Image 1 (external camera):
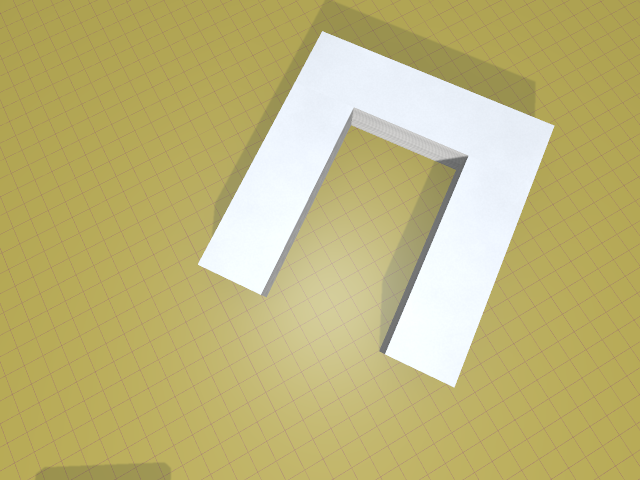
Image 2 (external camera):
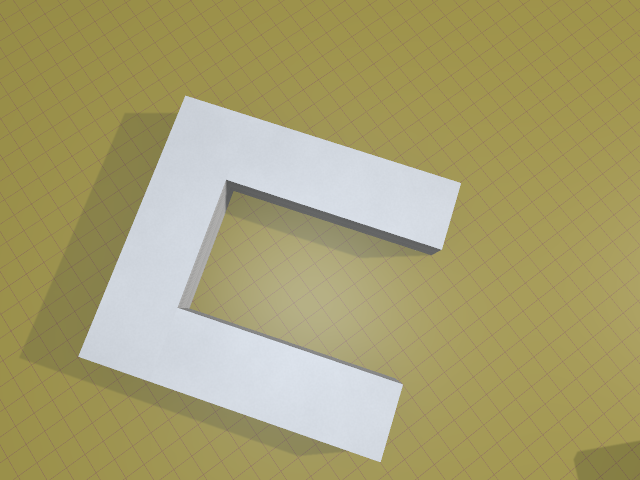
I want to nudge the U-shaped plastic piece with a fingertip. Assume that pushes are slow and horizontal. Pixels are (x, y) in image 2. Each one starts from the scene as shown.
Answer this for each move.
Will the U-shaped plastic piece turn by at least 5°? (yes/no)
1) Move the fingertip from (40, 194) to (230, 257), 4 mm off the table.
no
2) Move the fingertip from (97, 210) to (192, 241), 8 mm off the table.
no
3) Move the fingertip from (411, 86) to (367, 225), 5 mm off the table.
yes
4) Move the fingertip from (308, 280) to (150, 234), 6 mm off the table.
no
